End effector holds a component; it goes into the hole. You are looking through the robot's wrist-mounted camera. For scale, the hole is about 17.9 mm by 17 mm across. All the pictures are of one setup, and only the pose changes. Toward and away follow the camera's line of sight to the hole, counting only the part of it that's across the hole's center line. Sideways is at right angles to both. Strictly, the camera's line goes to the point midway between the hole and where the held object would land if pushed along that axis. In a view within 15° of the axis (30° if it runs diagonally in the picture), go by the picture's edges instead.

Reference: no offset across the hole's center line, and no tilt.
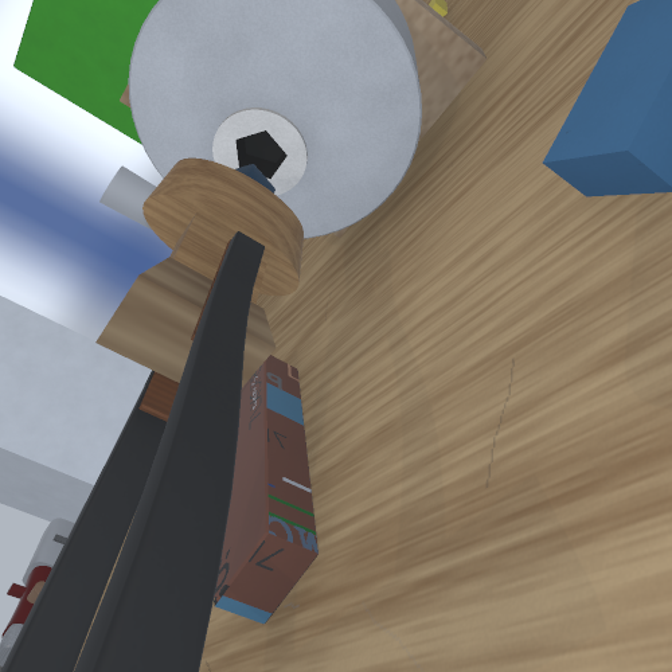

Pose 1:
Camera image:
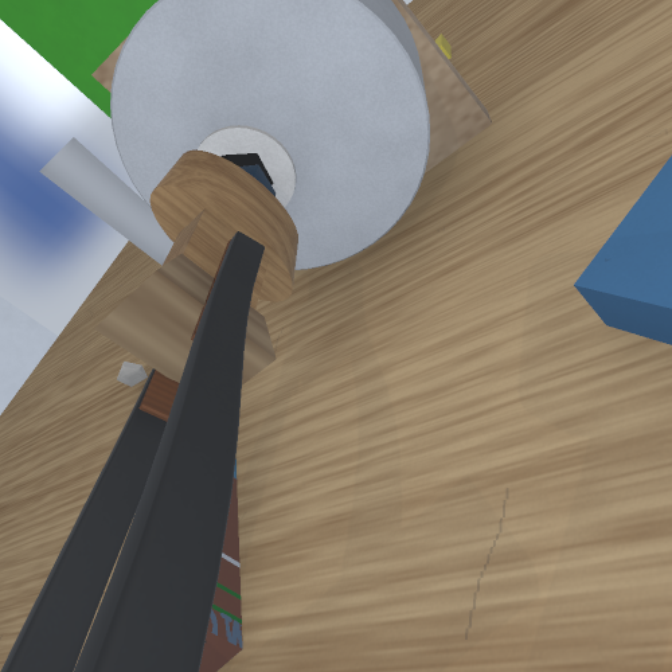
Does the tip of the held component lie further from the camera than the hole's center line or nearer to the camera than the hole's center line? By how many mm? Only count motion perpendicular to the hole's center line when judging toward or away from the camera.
Further, 1 mm

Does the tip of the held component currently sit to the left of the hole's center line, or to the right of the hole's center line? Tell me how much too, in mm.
Right, 2 mm

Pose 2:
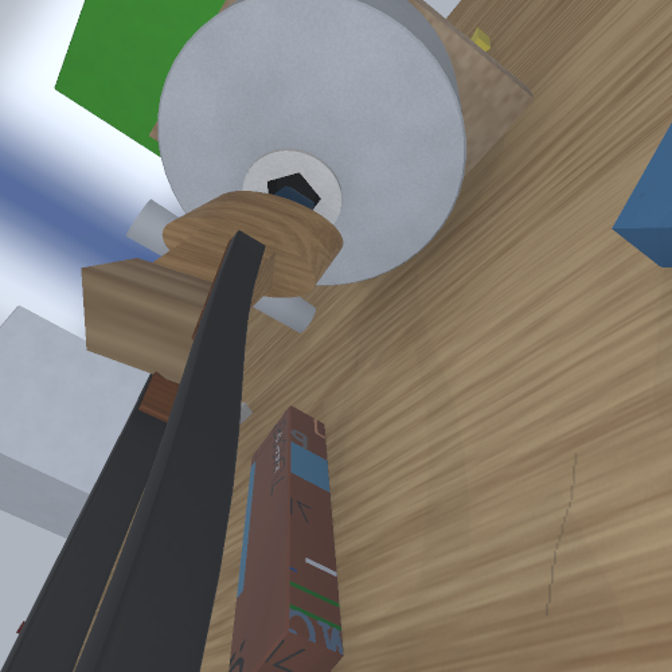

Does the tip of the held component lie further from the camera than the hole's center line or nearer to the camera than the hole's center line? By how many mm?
Further, 1 mm

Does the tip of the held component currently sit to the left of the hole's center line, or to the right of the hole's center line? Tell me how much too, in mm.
Right, 2 mm

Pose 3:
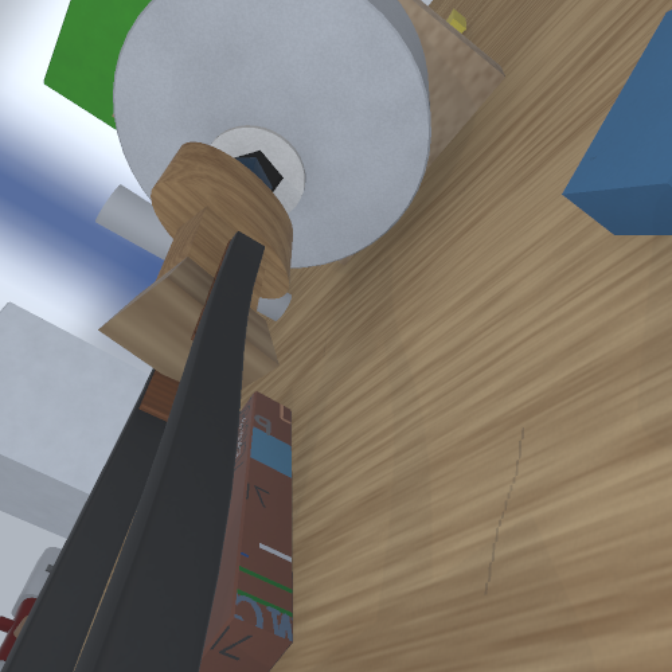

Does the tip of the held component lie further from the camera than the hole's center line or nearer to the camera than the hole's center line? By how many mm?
0 mm

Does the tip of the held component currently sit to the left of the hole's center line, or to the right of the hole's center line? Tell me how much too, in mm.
Left, 3 mm
